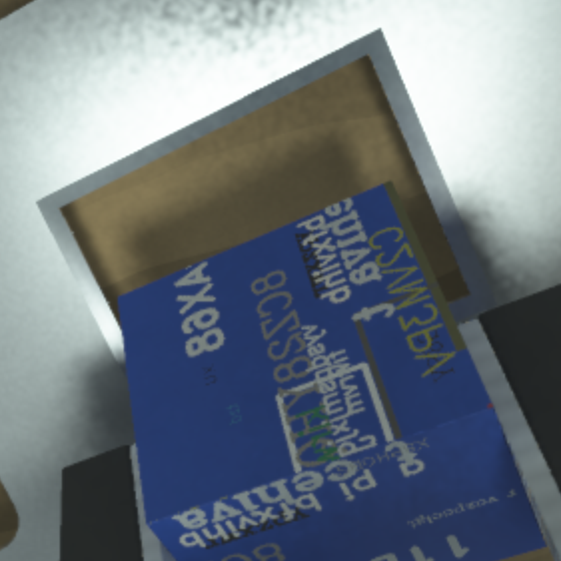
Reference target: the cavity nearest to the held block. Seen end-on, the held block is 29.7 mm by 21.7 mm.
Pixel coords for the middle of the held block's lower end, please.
(283, 308)
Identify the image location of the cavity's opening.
(260, 252)
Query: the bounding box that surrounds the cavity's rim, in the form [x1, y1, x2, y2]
[58, 53, 472, 422]
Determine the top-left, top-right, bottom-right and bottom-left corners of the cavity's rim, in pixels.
(58, 209), (369, 53), (472, 296), (166, 422)
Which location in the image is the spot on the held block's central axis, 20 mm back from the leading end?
(323, 447)
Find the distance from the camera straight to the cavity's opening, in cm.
12.7 cm
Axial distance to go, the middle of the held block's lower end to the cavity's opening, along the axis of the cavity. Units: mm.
Unclear when looking along the axis: about 5 to 19 mm. A look from the side would settle it.
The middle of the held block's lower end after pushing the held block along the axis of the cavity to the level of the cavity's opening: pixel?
(279, 290)
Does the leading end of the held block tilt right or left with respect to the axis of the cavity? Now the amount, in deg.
10° left
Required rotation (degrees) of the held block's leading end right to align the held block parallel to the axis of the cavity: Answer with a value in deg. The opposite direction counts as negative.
10
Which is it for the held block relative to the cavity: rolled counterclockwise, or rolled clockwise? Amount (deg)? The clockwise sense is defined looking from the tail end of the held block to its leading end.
0°
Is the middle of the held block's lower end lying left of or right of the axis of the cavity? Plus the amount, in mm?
2 mm right
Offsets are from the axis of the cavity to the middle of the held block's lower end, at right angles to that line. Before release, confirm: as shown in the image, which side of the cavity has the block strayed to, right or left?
Right
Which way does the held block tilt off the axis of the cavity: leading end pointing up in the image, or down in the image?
Up
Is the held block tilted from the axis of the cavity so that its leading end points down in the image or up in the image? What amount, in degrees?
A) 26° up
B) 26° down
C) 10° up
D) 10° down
A
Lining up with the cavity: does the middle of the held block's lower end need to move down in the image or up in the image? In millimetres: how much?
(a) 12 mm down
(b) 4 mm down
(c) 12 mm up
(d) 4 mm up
d
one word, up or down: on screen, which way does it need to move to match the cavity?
up
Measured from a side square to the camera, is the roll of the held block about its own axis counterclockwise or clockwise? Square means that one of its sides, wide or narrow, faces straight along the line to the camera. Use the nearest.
Counterclockwise
